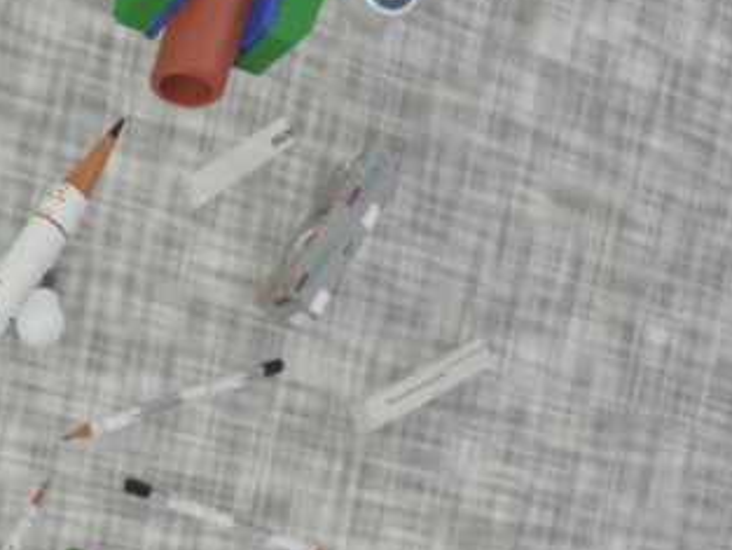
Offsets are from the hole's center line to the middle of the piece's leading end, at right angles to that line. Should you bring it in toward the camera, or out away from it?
In toward the camera
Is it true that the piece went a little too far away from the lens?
Yes
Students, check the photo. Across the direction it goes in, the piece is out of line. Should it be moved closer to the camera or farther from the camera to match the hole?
Closer
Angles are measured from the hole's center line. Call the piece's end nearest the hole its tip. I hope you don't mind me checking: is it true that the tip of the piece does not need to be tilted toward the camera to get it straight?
No
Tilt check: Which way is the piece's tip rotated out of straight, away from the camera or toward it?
The tip is rotated 5.3° away from the camera.
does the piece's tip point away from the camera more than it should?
yes
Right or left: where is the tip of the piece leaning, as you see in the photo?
right
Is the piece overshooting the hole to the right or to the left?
left
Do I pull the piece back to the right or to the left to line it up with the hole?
right
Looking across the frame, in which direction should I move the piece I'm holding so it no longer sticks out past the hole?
To the right.
